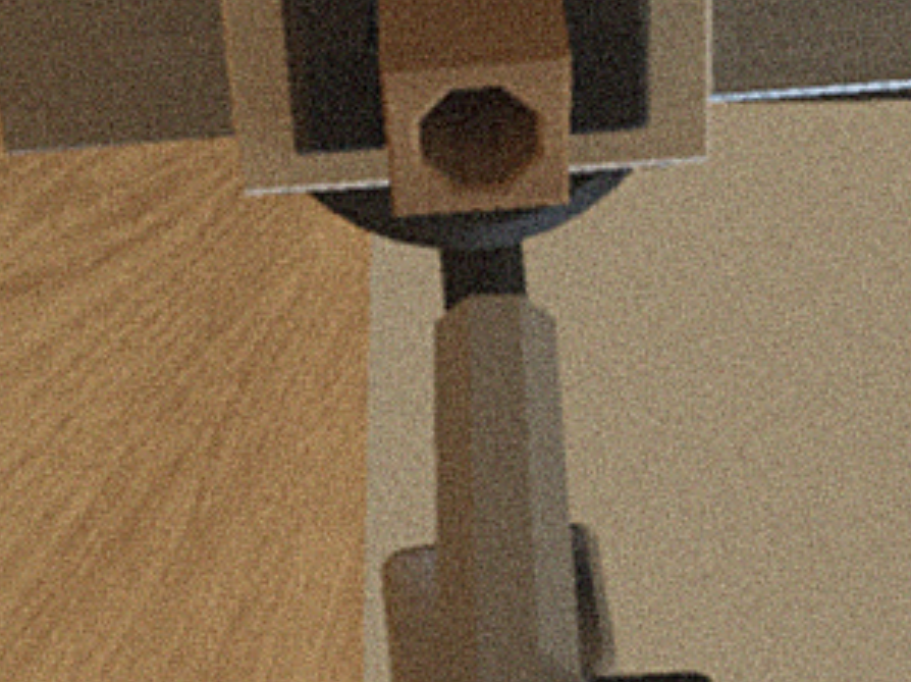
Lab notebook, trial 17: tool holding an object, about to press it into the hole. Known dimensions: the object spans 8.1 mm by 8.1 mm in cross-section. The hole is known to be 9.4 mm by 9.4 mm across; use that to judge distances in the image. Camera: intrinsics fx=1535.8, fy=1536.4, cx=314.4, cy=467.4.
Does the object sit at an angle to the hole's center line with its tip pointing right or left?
right

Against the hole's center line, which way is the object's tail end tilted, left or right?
left

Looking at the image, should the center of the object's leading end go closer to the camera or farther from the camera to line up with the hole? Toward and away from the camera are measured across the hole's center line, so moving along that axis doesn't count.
farther

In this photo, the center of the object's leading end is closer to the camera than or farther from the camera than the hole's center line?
closer

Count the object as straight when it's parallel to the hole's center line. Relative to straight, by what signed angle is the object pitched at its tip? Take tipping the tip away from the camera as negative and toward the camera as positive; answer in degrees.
+4°
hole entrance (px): [477, 140]
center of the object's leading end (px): [495, 337]
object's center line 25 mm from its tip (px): [506, 652]
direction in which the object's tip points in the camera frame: [0.04, -0.79, 0.61]
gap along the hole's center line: 25 mm
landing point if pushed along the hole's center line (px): [478, 123]
